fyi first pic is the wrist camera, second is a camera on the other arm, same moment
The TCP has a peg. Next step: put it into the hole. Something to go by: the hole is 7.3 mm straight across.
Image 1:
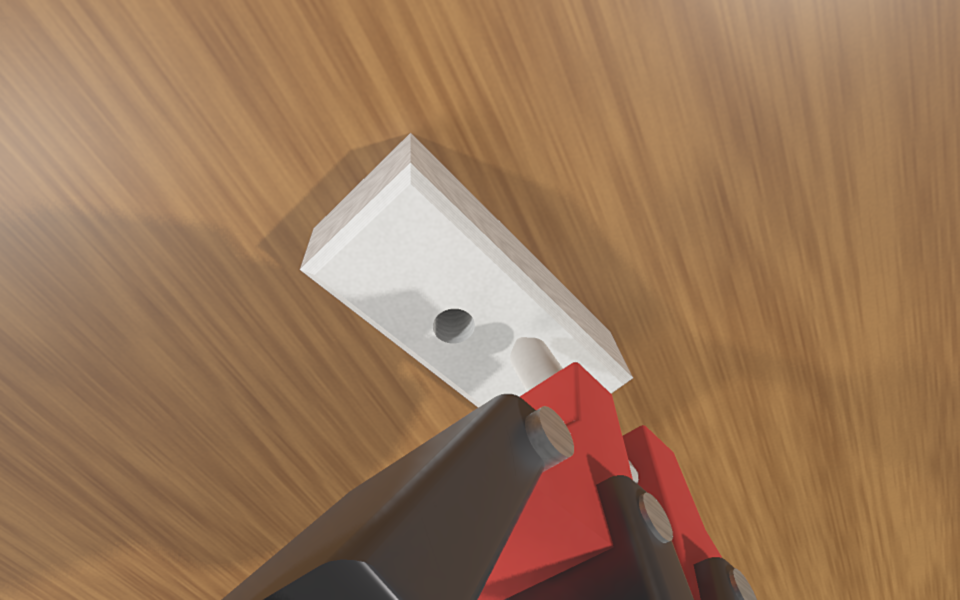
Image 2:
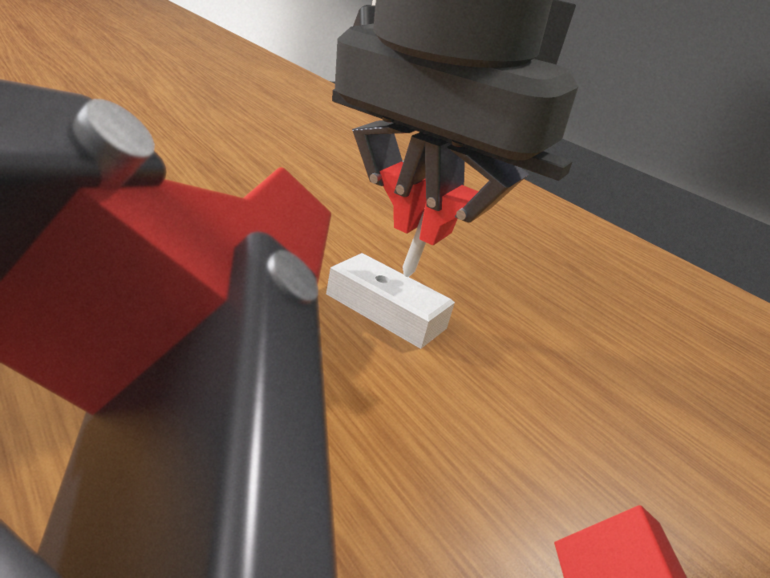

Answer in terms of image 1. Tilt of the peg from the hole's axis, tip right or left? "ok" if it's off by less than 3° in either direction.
Left
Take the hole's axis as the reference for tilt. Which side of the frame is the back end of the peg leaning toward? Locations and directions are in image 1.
Right
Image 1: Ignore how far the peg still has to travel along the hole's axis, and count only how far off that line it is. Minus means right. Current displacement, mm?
-10.9 mm
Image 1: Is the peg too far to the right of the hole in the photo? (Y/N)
Y
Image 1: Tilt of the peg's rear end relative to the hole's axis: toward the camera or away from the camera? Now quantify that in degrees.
Toward, 4°
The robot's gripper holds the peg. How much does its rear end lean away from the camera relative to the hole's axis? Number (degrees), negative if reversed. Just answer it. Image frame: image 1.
-4
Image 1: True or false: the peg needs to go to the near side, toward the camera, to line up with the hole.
True
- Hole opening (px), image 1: (453, 326)
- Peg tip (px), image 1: (521, 343)
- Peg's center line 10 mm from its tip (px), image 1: (541, 374)
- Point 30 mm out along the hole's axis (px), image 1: (467, 453)
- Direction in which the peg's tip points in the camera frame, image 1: [-0.25, -0.42, 0.87]
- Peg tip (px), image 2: (406, 275)
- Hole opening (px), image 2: (382, 279)
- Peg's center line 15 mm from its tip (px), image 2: (416, 249)
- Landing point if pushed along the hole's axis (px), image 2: (404, 282)
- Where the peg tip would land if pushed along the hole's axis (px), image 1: (518, 331)
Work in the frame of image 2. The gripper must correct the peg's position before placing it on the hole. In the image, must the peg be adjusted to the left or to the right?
To the left
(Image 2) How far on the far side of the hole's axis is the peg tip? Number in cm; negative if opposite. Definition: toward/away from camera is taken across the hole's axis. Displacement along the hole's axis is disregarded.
0.21
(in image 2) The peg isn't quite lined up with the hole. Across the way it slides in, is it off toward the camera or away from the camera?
away
